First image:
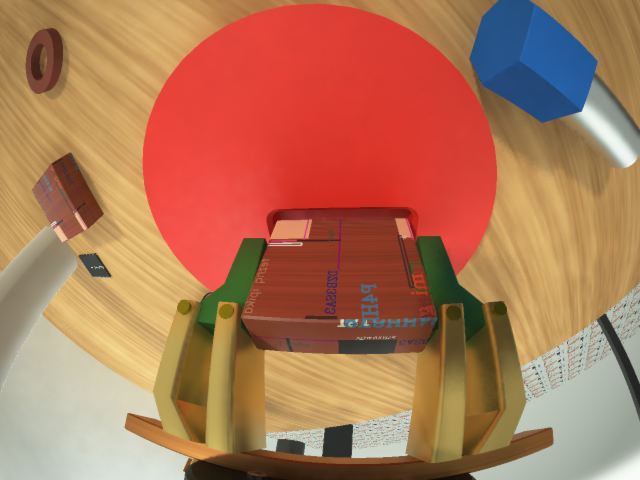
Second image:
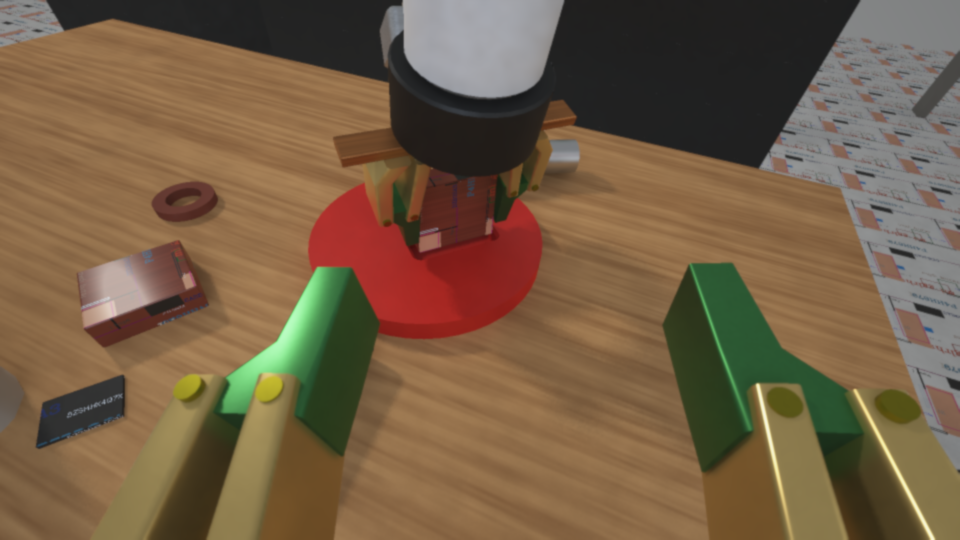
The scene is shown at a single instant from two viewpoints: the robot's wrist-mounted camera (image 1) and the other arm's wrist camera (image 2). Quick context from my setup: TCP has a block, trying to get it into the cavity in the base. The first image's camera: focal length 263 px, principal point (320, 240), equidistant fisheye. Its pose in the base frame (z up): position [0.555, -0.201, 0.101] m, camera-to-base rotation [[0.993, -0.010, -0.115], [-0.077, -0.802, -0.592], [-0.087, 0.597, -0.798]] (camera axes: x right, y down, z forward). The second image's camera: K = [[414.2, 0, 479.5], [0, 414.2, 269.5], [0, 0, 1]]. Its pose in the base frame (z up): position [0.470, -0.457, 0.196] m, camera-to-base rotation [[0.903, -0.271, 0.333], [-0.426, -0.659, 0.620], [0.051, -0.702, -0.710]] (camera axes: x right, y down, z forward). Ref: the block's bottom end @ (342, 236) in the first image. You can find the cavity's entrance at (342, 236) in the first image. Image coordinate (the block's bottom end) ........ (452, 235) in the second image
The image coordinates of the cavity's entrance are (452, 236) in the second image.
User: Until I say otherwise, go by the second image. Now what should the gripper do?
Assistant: It's lined up and straight, so slide it straight in.
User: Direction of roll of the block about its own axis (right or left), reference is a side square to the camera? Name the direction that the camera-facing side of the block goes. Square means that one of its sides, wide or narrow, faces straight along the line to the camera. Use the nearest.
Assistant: right
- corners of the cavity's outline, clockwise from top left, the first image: (269, 213), (414, 211), (407, 257), (279, 258)
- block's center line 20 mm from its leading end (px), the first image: (341, 270)
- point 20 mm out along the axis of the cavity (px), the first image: (341, 270)
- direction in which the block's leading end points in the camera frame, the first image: [0.09, -0.60, 0.80]
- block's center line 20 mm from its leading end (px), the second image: (452, 210)
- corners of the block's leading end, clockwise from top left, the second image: (411, 236), (480, 219), (491, 233), (420, 252)
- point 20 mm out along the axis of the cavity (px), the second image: (452, 212)
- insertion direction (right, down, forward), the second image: [-0.05, 0.70, 0.71]
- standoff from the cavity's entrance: 1.1 mm
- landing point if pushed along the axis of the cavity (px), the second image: (452, 236)
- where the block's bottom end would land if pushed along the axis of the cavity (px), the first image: (342, 235)
